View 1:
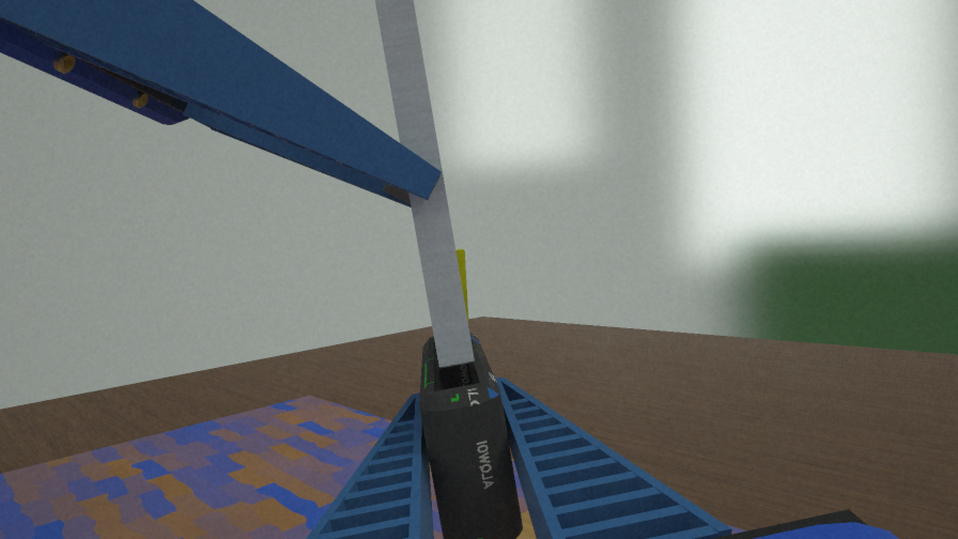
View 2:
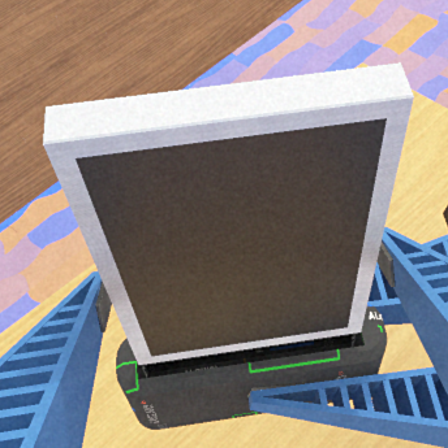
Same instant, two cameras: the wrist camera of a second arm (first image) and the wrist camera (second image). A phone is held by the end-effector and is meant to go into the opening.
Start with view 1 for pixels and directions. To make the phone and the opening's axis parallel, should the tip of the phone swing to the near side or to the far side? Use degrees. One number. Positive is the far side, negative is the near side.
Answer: 0

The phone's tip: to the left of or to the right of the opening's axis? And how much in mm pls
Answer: 0.8 mm right

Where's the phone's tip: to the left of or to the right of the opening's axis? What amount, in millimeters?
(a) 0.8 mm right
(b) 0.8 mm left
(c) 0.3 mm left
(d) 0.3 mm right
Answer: a
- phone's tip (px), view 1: (452, 339)
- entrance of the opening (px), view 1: (452, 355)
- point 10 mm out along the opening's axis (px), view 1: (445, 320)
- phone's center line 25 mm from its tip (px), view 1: (436, 250)
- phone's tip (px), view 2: (249, 334)
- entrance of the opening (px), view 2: (249, 344)
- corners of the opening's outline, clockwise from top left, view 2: (136, 342), (356, 310), (364, 345), (137, 379)
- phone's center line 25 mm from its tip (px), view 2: (245, 295)
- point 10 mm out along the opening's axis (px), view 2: (248, 329)
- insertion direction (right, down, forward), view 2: [0.03, 0.63, 0.77]
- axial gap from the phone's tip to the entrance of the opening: 4.5 mm
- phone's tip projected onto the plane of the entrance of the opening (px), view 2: (249, 341)
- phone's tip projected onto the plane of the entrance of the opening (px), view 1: (454, 355)
